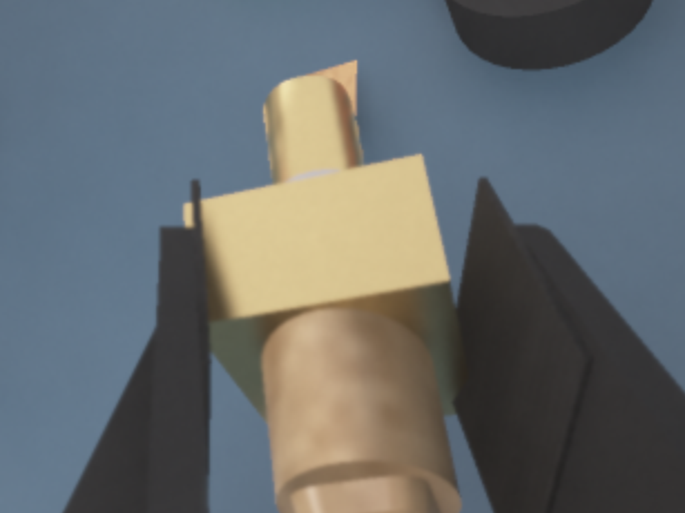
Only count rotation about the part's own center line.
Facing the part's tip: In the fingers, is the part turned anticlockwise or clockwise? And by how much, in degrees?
clockwise, 18.3 deg

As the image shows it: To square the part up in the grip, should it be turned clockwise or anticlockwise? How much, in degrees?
clockwise, 18.3 deg

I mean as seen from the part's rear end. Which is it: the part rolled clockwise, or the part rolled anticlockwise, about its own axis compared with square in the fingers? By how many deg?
anticlockwise, 18.3 deg

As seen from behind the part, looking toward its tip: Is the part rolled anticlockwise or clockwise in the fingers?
anticlockwise
